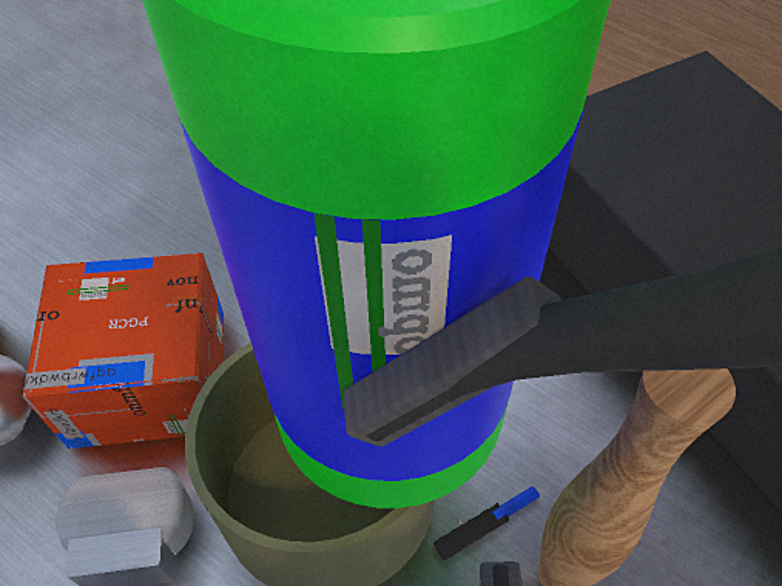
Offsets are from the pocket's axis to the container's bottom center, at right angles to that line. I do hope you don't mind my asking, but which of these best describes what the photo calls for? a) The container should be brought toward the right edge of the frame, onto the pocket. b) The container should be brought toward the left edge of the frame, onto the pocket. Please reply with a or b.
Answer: b
